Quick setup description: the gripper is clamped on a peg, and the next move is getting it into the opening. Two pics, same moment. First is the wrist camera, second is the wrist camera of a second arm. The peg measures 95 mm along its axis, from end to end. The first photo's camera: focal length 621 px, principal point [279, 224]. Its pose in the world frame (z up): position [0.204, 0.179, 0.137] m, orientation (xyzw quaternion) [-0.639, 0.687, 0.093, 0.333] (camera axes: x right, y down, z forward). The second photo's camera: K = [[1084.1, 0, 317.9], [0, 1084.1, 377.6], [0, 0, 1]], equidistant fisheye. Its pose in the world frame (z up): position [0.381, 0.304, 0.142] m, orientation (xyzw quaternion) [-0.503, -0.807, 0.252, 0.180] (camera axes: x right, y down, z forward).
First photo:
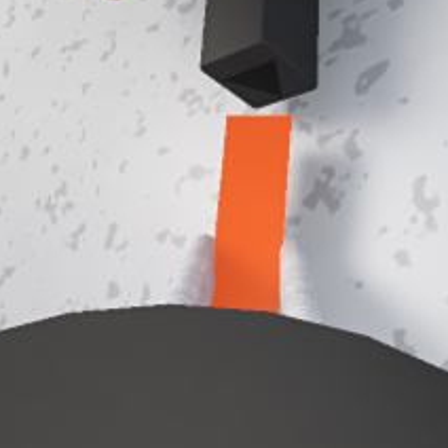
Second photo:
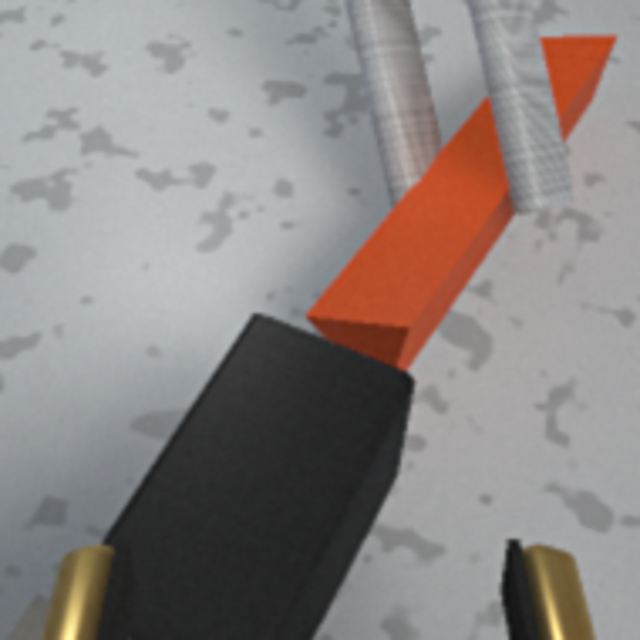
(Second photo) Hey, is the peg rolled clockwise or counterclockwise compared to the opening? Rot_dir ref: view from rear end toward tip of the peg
clockwise
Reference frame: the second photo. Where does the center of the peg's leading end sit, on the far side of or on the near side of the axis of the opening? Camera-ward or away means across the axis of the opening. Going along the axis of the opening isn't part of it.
far side
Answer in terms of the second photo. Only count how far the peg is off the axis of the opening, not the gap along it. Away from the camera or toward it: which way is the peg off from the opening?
away
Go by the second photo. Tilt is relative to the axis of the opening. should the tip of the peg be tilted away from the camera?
yes
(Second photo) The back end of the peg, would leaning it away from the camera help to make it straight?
No
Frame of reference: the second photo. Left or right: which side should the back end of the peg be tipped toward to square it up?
Left
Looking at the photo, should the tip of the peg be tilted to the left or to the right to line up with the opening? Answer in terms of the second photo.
To the right.
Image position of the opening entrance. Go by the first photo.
[259, 79]
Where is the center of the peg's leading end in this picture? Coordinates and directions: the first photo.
[263, 122]
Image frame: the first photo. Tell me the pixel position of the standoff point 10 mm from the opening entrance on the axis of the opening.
[257, 110]
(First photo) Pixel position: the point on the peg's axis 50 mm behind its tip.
[248, 302]
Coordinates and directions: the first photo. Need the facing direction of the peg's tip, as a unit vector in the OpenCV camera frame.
[0.07, -0.97, 0.25]
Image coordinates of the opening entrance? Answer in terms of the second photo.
[329, 398]
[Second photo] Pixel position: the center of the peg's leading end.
[365, 349]
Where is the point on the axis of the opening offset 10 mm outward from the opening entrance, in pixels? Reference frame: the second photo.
[358, 347]
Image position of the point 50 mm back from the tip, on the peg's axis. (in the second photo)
[499, 169]
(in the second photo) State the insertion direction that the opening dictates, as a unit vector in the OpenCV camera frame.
[-0.43, 0.72, -0.54]
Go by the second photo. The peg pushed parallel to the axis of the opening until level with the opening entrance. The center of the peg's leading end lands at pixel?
[329, 412]
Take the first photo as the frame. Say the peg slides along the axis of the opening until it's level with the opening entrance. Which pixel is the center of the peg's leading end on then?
[265, 84]
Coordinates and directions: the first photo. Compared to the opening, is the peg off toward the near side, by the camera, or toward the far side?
Toward the far side, 2.5 mm.
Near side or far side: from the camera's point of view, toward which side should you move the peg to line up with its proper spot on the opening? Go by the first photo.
Near side
